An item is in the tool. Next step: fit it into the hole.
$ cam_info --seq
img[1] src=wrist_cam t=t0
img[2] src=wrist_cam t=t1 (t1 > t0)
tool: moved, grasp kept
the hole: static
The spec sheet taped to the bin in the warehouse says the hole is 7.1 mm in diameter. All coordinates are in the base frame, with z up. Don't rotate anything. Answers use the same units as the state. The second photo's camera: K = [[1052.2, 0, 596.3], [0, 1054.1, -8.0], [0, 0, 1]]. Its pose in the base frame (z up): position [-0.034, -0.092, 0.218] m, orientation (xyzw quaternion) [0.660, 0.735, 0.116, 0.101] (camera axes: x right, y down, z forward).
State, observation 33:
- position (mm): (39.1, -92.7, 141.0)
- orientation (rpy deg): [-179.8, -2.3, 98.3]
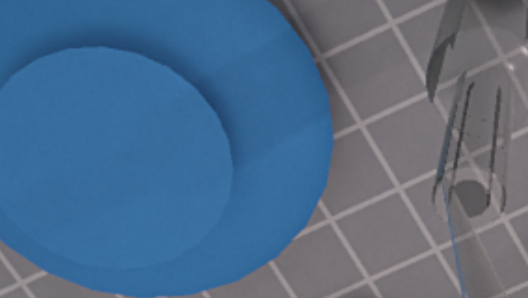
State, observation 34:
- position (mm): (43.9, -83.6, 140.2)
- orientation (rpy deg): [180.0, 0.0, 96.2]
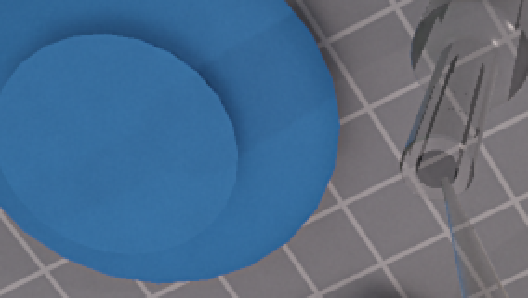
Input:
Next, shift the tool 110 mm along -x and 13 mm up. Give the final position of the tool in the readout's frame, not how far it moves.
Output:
(-66.1, -83.6, 153.2)
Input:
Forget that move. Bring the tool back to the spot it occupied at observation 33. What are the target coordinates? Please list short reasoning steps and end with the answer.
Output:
Now at (43.9, -83.6, 140.2)
Move by (-4.8, -9.1, 0.8)
x: 43.9 - 4.8 = 39.1
y: -83.6 - 9.1 = -92.7
z: 140.2 + 0.8 = 141.0
Final answer: (39.1, -92.7, 141.0)
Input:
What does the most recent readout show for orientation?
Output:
[180.0, 0.0, 96.2]
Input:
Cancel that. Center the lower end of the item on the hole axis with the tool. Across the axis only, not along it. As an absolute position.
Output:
(43.8, -85.4, 140.2)
